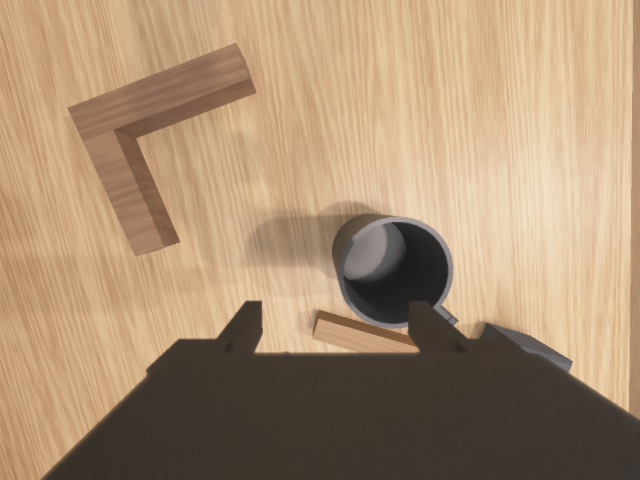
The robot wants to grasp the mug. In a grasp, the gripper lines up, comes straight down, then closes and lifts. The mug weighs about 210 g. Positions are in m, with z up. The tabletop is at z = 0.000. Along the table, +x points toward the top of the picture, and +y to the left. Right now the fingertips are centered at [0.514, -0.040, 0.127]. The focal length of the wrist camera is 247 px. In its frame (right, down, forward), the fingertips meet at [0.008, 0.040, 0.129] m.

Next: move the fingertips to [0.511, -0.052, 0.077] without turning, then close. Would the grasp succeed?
Yes.

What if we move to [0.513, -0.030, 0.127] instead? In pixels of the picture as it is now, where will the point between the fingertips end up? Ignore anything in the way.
[314, 317]

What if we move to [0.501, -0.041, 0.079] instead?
[331, 304]
